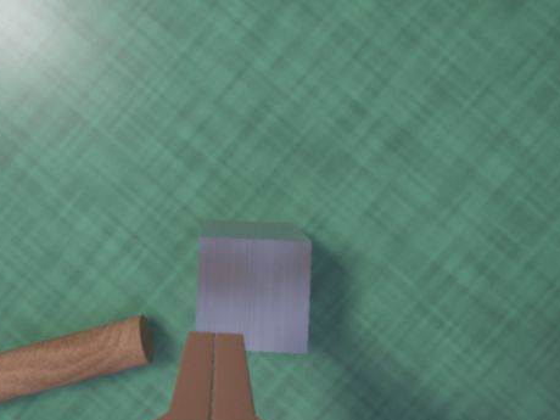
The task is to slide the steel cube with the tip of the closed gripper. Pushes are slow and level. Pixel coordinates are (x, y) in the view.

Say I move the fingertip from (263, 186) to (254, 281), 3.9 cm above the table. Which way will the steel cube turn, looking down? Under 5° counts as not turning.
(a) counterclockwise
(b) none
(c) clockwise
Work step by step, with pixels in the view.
In the view, it goes mostly down.
The center of mass is at (249, 278). Projected to the push's height, it's at (252, 291).
The push's line passes through the center of mass.
Pushing down, through the center of mass, slides it with almost no turn.
Answer: b
